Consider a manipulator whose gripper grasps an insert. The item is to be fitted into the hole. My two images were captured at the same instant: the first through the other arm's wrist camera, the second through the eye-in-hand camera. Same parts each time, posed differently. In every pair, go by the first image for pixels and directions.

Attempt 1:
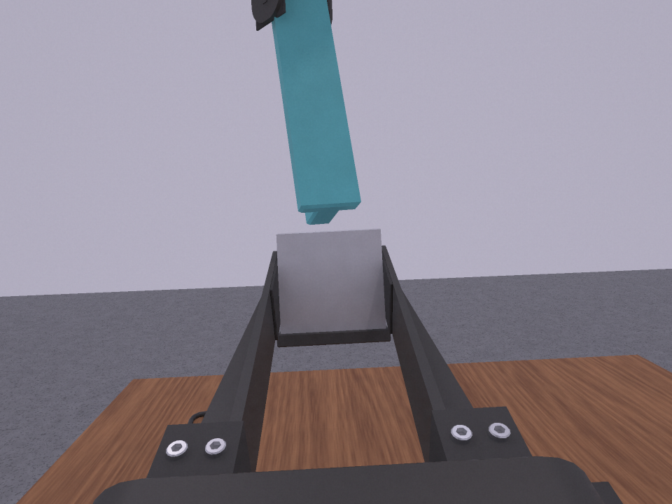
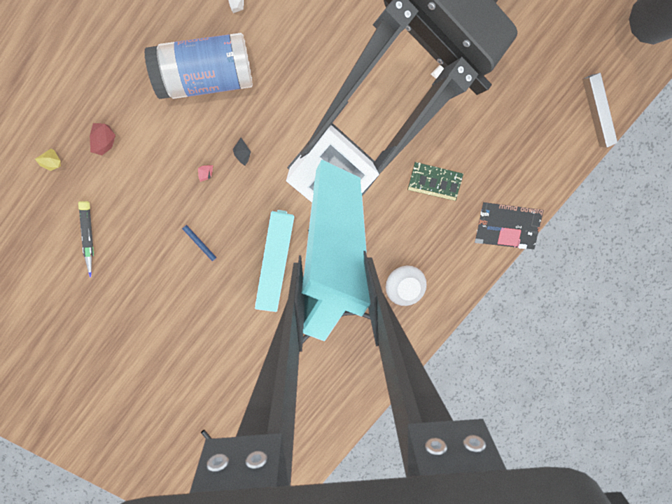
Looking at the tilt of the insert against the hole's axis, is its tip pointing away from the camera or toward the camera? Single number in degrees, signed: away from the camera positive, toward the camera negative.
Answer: -10
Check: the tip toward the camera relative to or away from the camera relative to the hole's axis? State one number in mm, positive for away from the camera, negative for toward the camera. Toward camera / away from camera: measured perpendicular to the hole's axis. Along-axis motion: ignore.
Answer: 3.0
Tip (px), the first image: [325, 216]

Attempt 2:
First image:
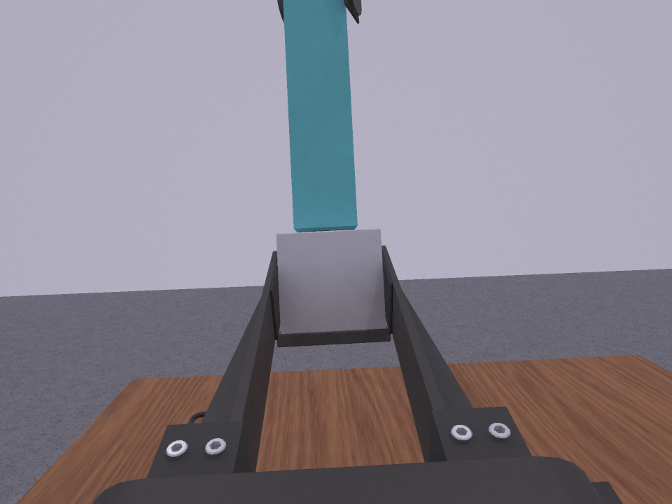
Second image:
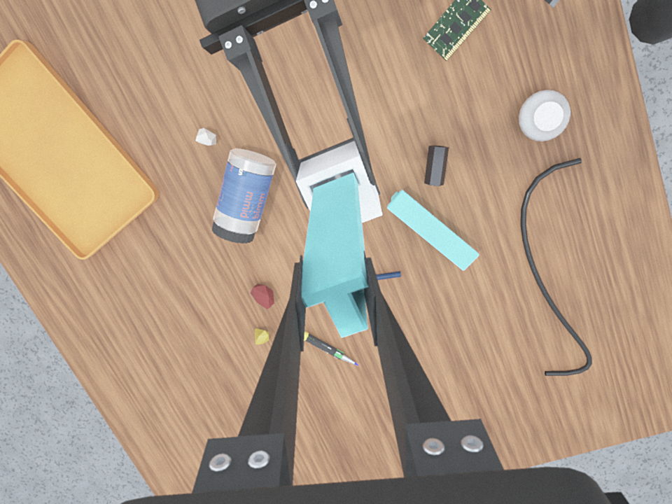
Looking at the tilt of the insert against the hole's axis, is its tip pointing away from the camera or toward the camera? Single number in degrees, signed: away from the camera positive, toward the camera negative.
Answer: -1
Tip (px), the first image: [326, 232]

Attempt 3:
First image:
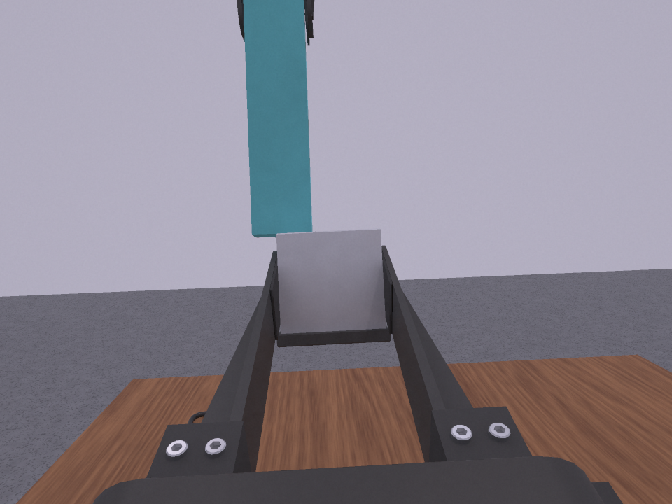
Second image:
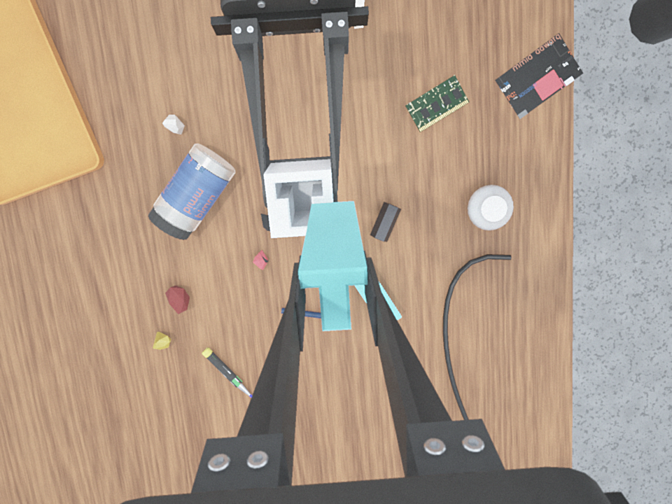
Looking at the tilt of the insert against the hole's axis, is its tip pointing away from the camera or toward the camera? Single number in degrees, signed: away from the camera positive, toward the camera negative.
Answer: 2
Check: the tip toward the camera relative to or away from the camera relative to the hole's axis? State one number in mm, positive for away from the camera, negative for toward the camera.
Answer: 13.7
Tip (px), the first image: [284, 237]

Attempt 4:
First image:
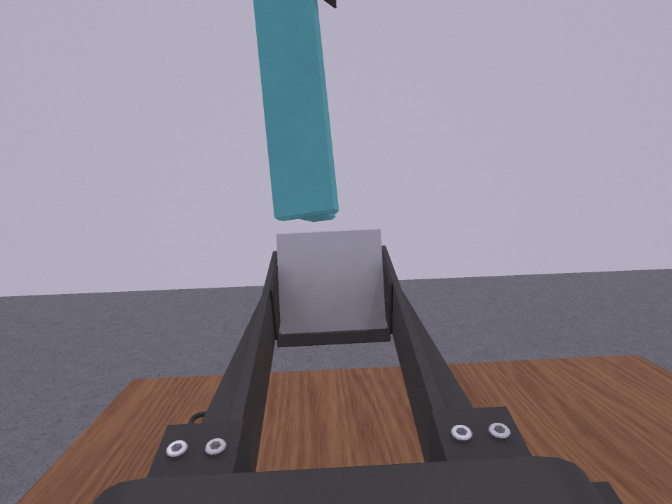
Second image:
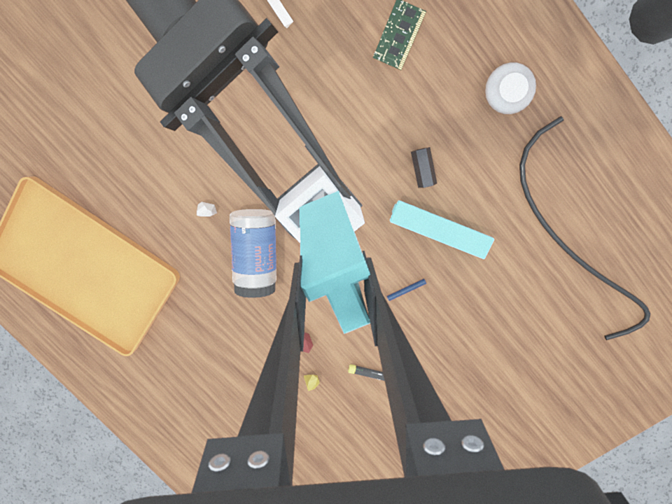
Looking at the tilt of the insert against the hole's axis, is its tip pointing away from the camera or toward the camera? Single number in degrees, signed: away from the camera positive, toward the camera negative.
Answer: -1
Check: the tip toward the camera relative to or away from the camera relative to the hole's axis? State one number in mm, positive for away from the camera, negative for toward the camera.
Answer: -0.4
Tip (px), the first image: [314, 218]

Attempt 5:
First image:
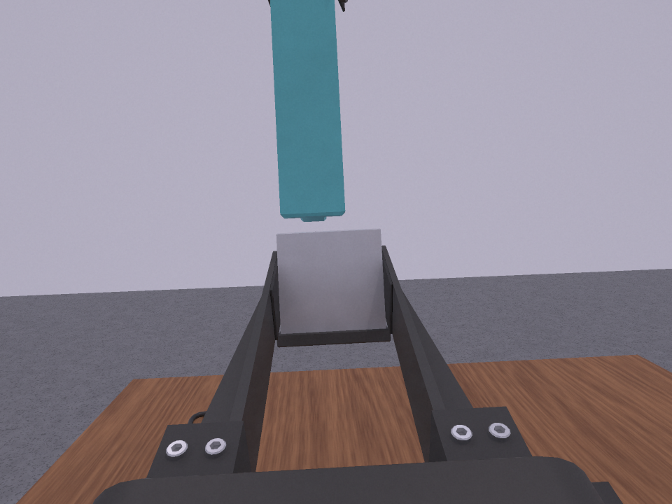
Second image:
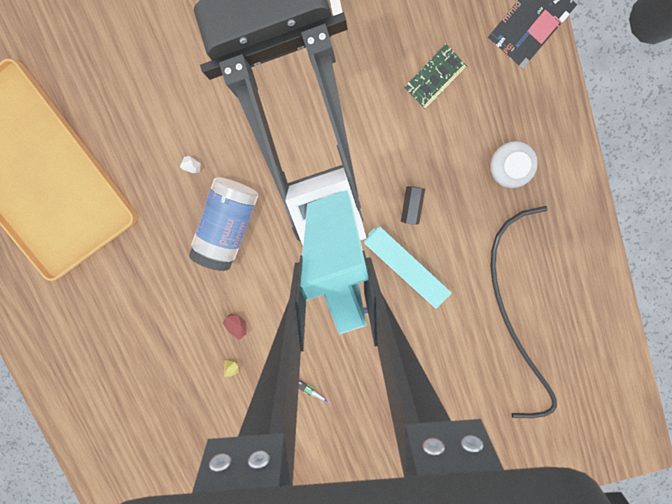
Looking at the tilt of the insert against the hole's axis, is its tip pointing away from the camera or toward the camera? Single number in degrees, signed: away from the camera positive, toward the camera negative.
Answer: 0
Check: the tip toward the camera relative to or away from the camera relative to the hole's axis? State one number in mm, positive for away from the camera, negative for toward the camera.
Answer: -3.3
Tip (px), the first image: [313, 219]
